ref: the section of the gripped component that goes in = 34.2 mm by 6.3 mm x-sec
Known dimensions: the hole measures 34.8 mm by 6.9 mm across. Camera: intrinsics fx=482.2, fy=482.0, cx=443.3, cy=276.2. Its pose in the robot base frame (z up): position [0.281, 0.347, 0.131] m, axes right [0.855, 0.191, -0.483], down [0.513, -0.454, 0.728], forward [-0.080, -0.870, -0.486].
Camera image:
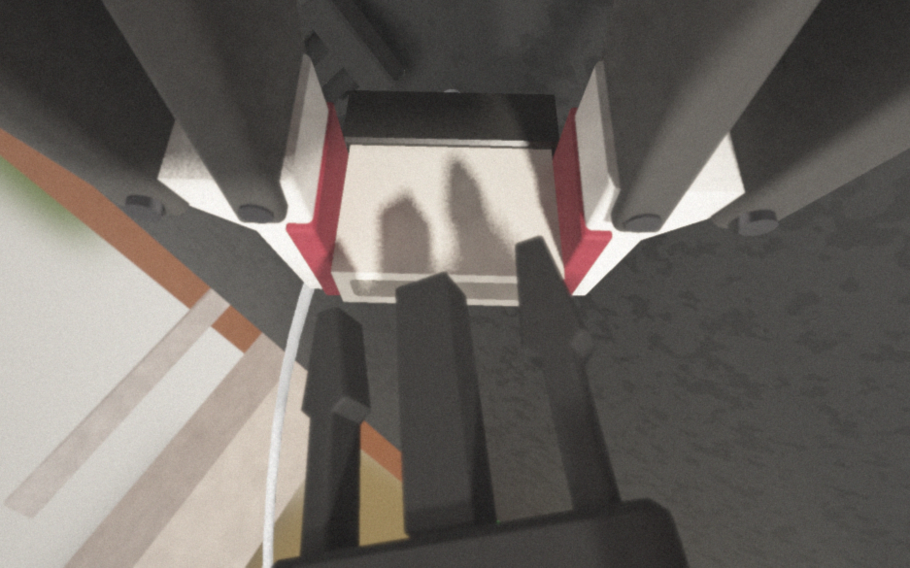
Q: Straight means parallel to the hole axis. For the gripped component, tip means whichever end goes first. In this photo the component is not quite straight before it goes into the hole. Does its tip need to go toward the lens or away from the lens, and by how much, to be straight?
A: Toward the lens, 8°

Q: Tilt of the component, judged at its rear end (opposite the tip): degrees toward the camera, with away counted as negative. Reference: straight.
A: 8°

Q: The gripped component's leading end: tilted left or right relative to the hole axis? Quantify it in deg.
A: 6 degrees left

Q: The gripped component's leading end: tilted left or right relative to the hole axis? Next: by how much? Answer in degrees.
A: 6 degrees left

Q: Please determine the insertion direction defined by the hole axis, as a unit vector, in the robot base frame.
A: [-0.47, 0.00, -0.88]

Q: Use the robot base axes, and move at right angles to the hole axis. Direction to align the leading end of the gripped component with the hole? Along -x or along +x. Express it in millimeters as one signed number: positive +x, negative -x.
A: 5.8

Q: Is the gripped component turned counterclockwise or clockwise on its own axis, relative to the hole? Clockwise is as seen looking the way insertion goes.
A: counterclockwise

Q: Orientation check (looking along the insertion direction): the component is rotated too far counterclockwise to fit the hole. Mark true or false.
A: True

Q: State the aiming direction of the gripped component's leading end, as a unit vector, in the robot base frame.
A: [-0.54, -0.15, -0.83]

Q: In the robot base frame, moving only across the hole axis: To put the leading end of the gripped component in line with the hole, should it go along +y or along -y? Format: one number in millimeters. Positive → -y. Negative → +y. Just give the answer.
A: 23.4

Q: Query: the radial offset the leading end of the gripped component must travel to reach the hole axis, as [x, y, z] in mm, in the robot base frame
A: [5.8, -23.4, -3.0]

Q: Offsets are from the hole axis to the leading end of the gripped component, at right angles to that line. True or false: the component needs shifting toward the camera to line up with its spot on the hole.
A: False

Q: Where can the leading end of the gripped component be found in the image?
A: [431, 289]

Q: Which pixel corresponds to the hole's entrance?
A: [447, 290]

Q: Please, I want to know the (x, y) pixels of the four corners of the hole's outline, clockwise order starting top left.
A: [348, 279], [546, 284], [539, 300], [354, 296]

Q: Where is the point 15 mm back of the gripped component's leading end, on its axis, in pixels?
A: [441, 403]

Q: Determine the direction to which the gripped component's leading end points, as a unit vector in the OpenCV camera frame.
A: [-0.09, -0.81, 0.58]

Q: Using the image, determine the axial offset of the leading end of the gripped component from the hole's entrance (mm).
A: 11.9

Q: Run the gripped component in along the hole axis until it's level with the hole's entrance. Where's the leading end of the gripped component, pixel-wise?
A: [434, 211]
